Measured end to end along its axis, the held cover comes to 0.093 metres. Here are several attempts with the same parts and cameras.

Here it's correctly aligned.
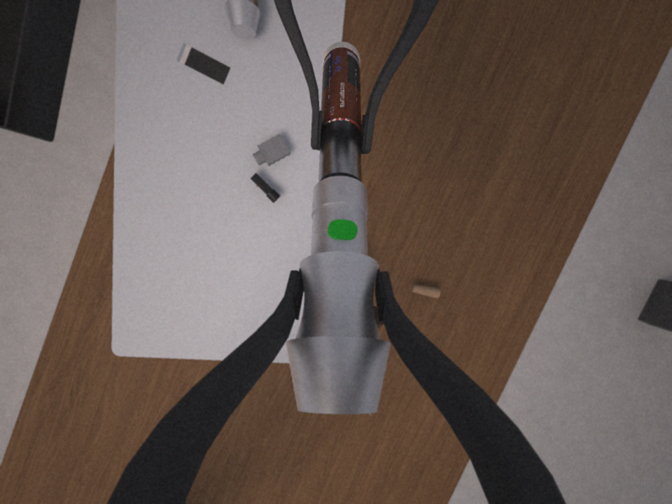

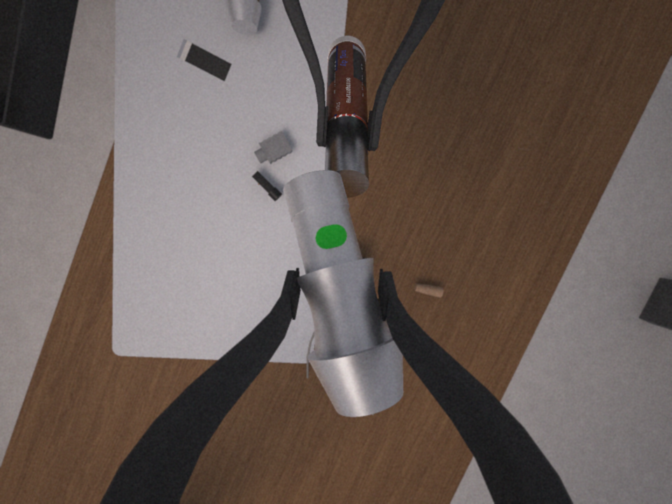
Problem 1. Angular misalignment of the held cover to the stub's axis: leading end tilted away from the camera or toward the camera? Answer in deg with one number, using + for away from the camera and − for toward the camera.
-16.3
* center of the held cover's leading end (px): (312, 183)
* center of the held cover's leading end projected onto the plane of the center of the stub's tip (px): (313, 172)

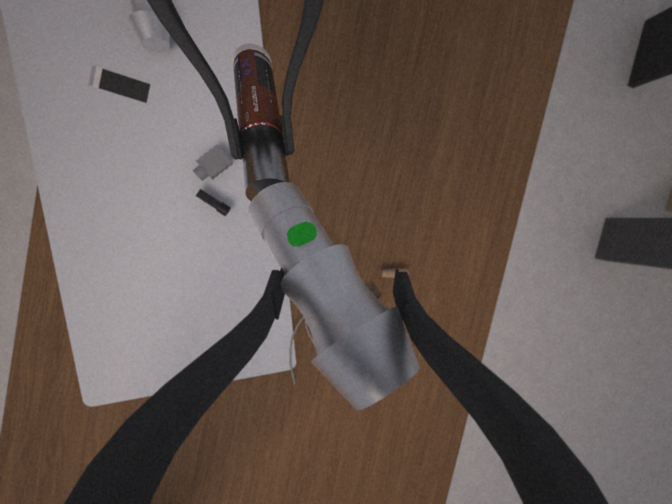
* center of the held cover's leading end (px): (274, 202)
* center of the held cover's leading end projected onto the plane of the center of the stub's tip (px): (273, 191)

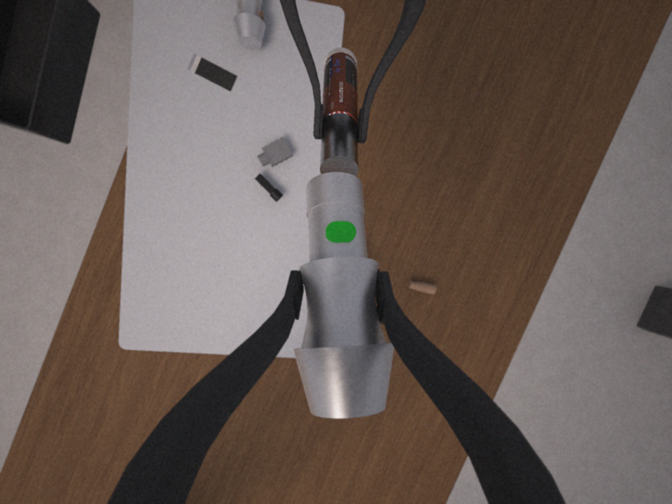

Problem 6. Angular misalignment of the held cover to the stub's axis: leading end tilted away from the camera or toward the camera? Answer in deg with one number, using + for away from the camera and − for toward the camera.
-9.6
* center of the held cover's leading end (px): (334, 187)
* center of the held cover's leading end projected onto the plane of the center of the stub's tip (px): (334, 147)

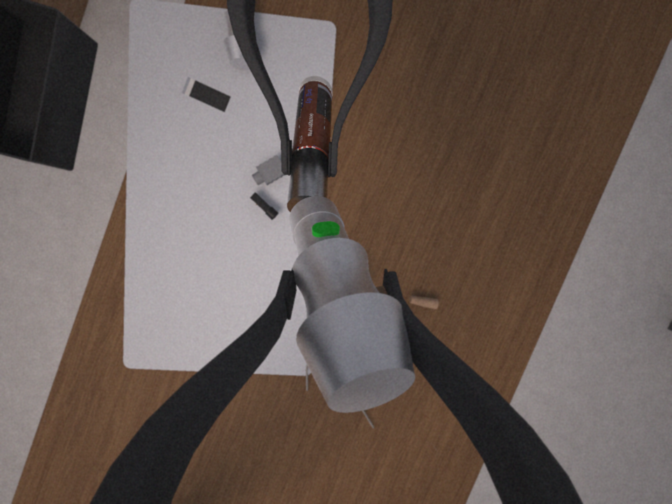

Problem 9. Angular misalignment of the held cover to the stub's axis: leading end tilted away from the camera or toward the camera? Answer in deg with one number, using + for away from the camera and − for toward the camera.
22.1
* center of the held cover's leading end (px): (313, 217)
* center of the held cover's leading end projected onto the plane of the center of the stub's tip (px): (314, 208)
